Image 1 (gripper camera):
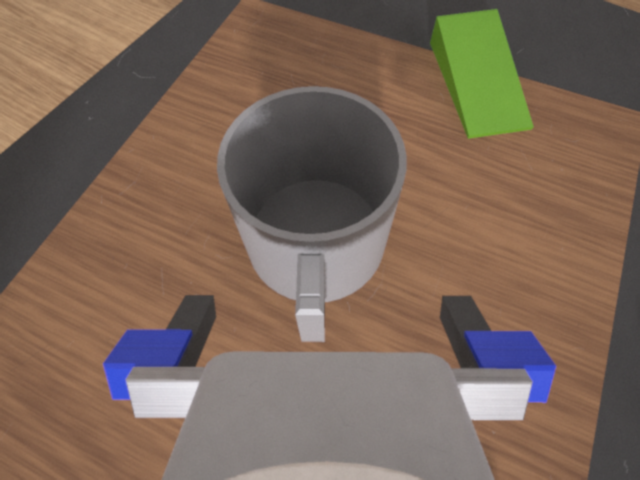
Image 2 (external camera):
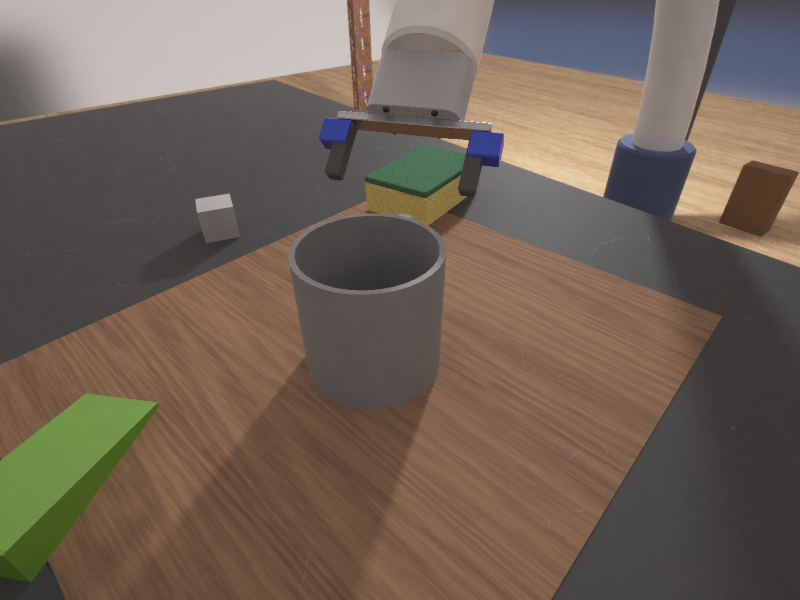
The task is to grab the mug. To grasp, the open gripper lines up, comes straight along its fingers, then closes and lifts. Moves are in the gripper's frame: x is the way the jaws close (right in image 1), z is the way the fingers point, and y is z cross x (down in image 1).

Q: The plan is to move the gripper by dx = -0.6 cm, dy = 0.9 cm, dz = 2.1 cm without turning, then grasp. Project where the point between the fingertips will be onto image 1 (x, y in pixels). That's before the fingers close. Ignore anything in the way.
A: (312, 296)

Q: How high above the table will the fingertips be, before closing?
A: 6.9 cm

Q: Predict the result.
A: It's held firmly, and lifts cleanly.

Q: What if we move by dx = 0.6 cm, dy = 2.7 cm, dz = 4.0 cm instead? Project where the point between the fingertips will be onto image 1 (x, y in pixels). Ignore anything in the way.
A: (339, 307)

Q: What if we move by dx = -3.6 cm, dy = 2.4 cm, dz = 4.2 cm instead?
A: (254, 299)

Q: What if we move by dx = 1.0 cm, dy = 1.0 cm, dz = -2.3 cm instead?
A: (356, 367)

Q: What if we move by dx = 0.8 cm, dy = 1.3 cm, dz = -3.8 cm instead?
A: (354, 407)
